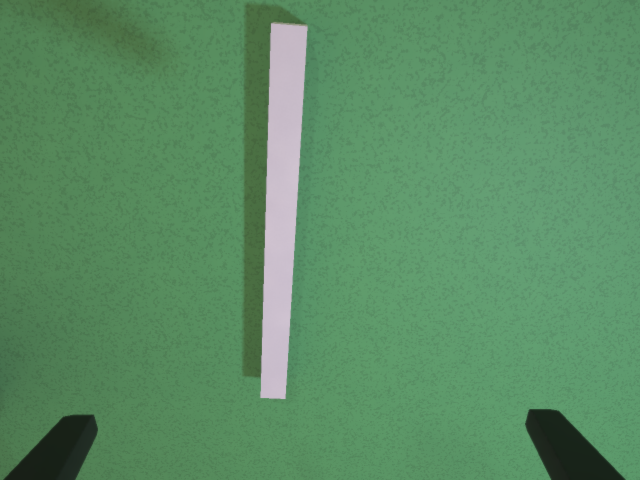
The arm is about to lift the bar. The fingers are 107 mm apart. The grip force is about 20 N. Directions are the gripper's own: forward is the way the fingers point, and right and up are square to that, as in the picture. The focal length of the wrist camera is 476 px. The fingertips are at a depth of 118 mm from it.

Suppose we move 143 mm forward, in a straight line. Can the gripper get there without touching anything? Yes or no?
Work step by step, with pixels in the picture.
Path of the gripper's tip: (313, 419) to (311, 203)
Height above the table: 165 mm to 22 mm
Nothing is in the way.
Answer: Yes

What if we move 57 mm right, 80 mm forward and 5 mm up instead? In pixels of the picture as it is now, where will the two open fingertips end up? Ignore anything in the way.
(319, 251) and (588, 250)
